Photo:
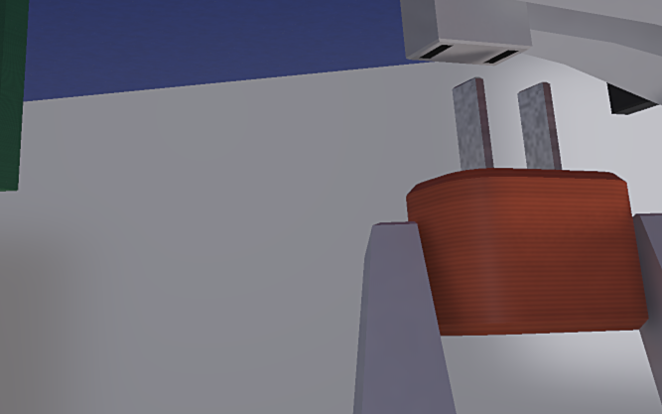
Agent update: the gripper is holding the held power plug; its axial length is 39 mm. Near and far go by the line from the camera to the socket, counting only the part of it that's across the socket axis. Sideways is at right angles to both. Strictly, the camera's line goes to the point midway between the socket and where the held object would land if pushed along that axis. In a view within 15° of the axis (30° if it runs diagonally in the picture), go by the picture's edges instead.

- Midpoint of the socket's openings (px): (468, 54)
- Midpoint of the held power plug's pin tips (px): (500, 84)
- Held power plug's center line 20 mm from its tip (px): (515, 206)
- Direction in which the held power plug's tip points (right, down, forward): [-0.03, -0.97, 0.25]
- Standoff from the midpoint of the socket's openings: 6.1 mm
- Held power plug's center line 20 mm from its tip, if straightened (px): (516, 206)
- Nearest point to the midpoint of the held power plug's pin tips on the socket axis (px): (472, 89)
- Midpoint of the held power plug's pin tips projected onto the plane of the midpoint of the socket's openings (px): (496, 49)
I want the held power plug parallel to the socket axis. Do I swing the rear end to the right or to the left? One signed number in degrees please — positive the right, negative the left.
0
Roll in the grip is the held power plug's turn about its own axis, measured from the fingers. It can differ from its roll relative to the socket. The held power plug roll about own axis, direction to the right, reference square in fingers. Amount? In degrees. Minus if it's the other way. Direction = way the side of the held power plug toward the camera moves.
20
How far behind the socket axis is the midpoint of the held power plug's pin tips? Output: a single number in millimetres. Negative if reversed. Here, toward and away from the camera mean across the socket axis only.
-0.8
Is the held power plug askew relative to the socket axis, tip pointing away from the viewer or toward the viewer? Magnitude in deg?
0°
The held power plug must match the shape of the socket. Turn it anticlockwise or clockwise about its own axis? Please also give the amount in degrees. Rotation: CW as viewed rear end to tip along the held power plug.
0°
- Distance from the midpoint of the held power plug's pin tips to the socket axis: 4.5 mm
